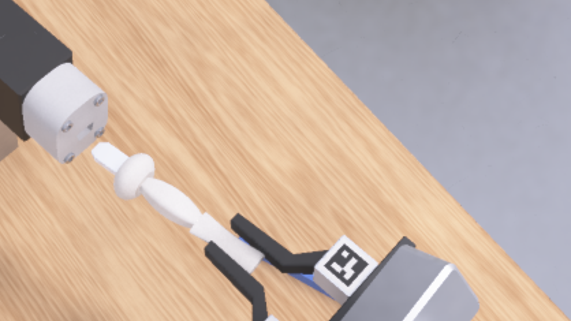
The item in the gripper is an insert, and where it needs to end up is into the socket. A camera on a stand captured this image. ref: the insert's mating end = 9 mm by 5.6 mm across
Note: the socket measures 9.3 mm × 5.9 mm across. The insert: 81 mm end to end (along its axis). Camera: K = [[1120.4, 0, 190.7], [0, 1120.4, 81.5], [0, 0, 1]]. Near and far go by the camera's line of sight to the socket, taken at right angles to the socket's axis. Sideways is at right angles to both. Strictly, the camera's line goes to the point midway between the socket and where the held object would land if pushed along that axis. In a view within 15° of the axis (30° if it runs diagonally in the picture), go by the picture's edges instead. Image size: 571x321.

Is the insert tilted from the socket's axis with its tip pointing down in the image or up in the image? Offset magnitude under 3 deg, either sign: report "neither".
down
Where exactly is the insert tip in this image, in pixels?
(95, 148)
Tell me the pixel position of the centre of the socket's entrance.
(85, 132)
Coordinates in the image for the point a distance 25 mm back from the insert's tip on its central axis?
(143, 183)
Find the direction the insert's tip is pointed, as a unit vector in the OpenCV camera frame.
[-0.79, -0.53, 0.30]
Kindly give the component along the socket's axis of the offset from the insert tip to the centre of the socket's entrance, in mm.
8.1
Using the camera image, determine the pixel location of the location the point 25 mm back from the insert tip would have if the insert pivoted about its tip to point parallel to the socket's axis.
(139, 187)
